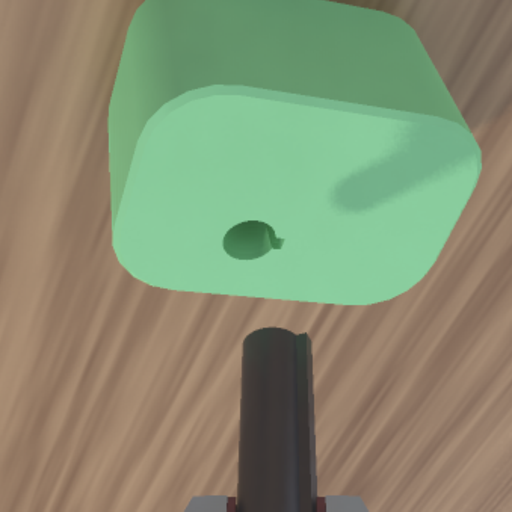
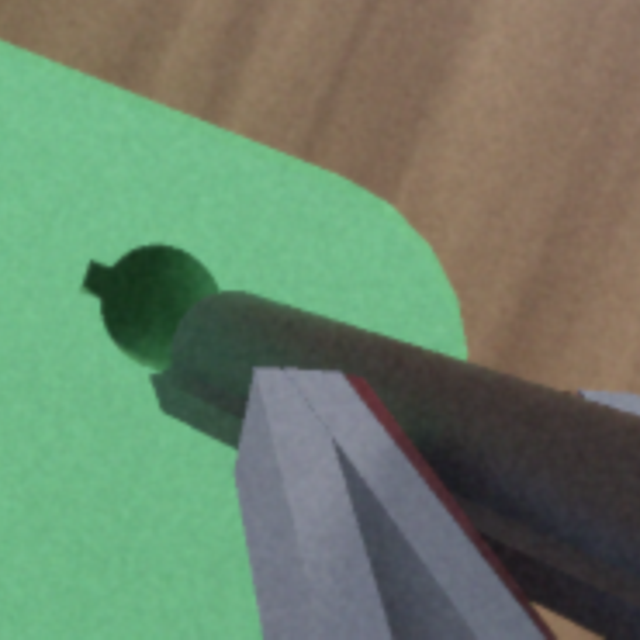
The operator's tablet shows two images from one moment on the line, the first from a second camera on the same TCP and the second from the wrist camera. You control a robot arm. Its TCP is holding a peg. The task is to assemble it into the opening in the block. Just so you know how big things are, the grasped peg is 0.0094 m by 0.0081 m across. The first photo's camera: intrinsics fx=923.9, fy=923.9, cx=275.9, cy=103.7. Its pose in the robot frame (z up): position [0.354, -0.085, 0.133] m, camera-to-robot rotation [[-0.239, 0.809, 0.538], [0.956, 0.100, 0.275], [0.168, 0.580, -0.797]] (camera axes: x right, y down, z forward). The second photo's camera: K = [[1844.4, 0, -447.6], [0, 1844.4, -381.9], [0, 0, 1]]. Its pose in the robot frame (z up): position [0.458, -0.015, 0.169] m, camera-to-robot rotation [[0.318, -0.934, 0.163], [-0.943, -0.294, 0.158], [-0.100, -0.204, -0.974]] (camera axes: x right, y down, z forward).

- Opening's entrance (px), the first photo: [249, 240]
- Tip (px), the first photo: [272, 346]
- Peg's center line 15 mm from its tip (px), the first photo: [271, 446]
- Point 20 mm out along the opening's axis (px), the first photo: [270, 343]
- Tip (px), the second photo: [238, 363]
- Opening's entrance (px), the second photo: [161, 306]
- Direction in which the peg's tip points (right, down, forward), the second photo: [-0.07, 0.22, 0.97]
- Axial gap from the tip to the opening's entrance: 20.5 mm
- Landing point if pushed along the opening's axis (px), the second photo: [160, 306]
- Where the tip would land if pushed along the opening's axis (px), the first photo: [250, 240]
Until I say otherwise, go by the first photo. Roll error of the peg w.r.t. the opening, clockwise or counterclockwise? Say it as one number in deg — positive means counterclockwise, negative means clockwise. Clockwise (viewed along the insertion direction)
39
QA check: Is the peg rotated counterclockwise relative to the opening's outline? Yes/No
Yes
